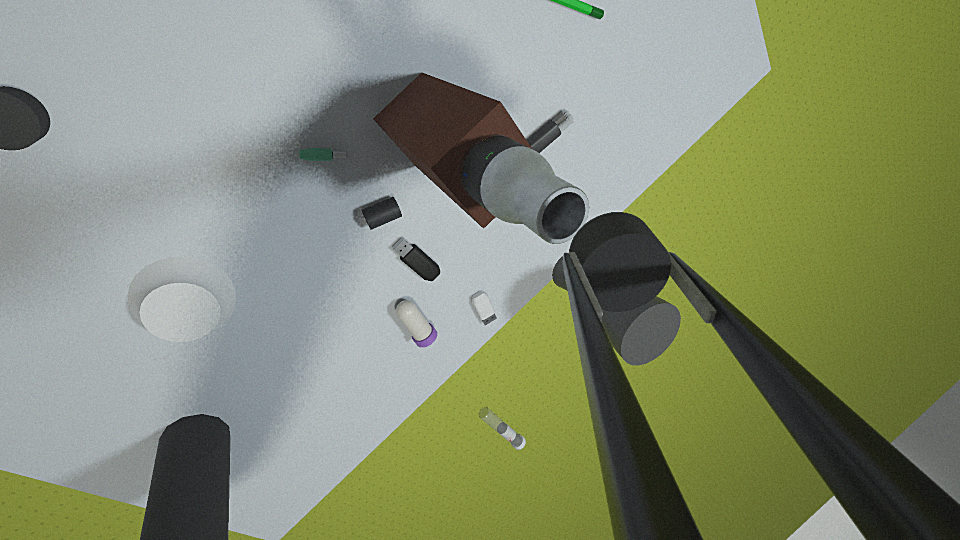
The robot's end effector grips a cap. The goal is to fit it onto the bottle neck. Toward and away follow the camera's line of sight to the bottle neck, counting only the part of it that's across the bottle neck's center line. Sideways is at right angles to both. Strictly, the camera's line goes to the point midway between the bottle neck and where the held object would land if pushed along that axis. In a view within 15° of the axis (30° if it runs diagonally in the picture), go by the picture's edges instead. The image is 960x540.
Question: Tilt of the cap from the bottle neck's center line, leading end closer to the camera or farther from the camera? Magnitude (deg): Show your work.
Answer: Leading end at (610, 250)
10 mm back along its center line: (618, 263)
If it were straight, that would be at (628, 262)
The difference has a component of 5.2 px closer to the camera
At about 1.94 px/mm, that's 5.2 / 1.94 = 2.7 mm
Its back end leans asin(2.7 / 10) = 16° that way, so its leading end points farther from the camera
Final answer: 16 degrees farther

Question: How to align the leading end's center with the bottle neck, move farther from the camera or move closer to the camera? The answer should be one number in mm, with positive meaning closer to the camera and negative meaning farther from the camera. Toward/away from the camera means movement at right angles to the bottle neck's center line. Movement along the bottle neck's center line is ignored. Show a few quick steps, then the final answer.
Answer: Leading end at (610, 250), bottle neck at (564, 216)
Gap along the axis ≈ 30.9 mm
Pushed straight on, it lands at (563, 219)
Its miss has a component of 1.4 px farther from the camera
Scale that way ≈ 1.84 px/mm
Offset = 1.4 / 1.84 = 0.8 mm
Final answer: 0.8

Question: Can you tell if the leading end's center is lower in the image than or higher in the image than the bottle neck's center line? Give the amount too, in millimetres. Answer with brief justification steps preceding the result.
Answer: Leading end at (610, 250), bottle neck at (564, 216)
Gap along the axis ≈ 30.9 mm
Pushed straight on, it lands at (563, 219)
Its miss has a component of 2.6 px down in the image
Scale that way ≈ 2.46 px/mm
Offset = 2.6 / 2.46 = 1.1 mm
Final answer: 1.1 mm lower

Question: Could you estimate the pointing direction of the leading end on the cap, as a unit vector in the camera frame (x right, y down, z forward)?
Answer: [-0.05, -0.52, 0.86]

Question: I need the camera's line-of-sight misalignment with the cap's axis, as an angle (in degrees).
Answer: 34

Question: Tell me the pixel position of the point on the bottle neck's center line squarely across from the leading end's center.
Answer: (610, 246)
